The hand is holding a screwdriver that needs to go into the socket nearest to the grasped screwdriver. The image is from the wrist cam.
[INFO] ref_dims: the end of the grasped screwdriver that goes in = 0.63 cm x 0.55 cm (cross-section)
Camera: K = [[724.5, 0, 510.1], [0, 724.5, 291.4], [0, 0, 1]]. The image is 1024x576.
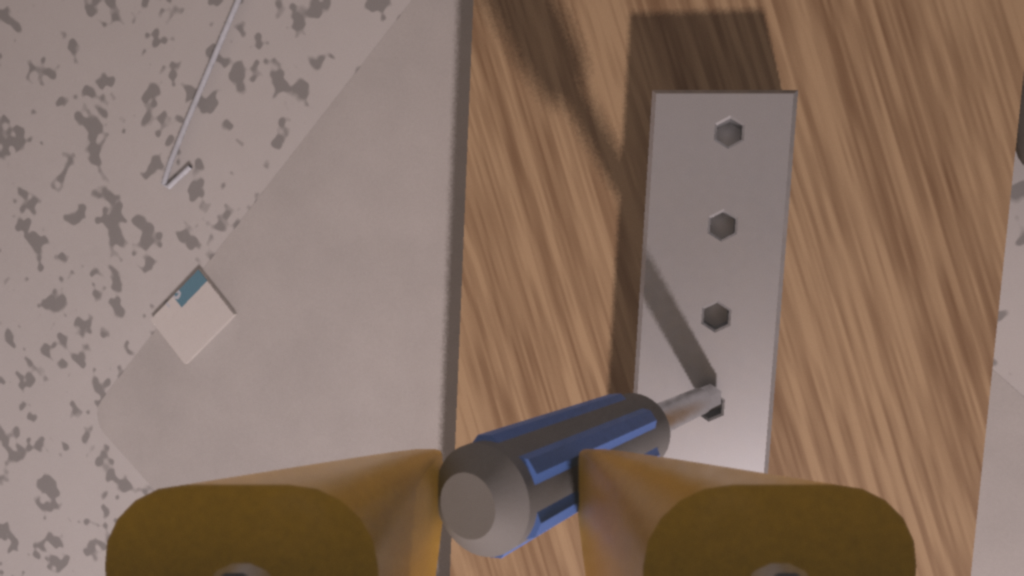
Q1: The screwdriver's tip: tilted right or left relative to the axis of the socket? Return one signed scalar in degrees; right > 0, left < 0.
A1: 17
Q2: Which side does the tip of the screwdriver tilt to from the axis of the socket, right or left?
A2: Right
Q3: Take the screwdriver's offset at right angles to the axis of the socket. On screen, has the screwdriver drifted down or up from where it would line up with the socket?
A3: Up
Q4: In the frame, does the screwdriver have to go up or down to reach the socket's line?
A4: It has to go down in the frame.
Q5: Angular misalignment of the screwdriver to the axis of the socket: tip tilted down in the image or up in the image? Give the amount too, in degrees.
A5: Down, 4°
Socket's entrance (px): (709, 405)
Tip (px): (710, 396)
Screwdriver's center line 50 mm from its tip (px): (637, 429)
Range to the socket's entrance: 19.2 cm
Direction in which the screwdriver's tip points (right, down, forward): [0.51, 0.00, 0.86]
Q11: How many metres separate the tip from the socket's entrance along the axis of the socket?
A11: Can't tell exactly when looking along the axis: about 0.0000 to 0.0190 m. A side view would help.
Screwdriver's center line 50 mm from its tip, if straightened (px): (716, 454)
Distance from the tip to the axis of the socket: 0.0030 m
